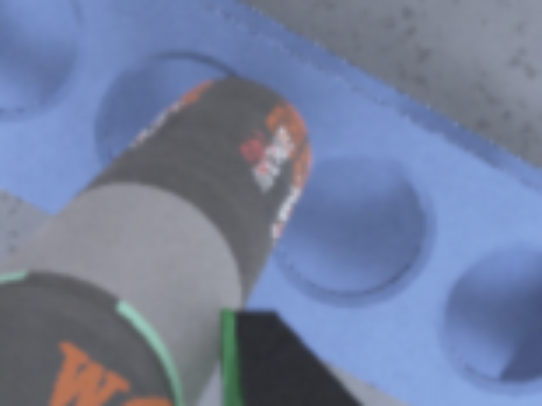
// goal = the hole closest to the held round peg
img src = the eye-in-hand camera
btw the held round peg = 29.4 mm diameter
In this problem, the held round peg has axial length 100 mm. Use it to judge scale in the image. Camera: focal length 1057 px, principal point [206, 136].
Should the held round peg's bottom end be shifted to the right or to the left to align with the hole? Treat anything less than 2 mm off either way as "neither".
left

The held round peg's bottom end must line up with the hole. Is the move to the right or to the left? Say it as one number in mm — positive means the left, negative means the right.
11

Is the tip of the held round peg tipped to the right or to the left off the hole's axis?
right

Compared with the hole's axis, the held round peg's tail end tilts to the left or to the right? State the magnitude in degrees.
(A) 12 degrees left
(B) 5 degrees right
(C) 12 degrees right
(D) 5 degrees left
A

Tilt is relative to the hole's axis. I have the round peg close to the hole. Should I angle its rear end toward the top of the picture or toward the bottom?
Top

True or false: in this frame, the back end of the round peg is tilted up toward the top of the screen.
False

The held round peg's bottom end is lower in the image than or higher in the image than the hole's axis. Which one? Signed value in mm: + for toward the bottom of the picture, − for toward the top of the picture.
2

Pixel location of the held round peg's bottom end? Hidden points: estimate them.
[236, 149]

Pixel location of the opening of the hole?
[179, 135]

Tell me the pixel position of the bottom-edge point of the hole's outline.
[180, 207]

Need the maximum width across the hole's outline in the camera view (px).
151

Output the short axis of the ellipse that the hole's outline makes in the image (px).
145

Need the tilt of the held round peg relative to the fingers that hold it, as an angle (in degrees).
15

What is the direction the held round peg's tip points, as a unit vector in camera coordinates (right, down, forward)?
[0.24, -0.27, 0.93]

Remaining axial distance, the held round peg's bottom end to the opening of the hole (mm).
Hard to tell from nearly end-on: roughly 0 to 21 mm. A look from the side would help.

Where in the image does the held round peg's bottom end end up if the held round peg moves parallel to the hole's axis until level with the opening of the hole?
[236, 144]
